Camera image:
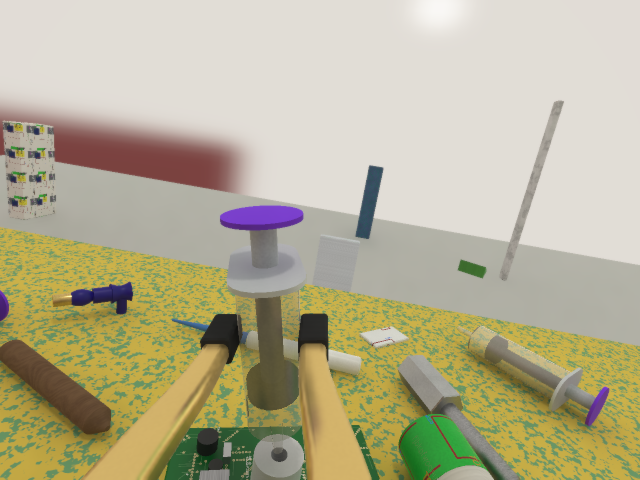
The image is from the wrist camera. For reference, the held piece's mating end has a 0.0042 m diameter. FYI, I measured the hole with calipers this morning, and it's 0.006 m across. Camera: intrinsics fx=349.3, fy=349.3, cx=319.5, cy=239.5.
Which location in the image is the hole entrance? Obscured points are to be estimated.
(279, 454)

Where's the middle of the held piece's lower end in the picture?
(278, 449)

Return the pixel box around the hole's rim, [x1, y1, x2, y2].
[270, 447, 287, 461]

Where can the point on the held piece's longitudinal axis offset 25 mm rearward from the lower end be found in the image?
(274, 392)

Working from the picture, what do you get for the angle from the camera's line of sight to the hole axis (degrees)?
43.2

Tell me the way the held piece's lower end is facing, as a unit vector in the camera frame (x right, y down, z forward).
[0.02, 0.95, 0.30]

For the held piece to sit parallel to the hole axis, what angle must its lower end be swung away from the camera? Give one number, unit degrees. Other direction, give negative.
-2.9

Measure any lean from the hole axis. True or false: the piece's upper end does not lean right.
true

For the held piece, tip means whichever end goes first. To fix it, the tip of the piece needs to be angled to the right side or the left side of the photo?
It needs to be angled to the left side.

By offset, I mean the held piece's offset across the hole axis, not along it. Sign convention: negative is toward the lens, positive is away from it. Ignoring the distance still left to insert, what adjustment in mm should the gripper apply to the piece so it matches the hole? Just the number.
-1.4

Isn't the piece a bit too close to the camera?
No
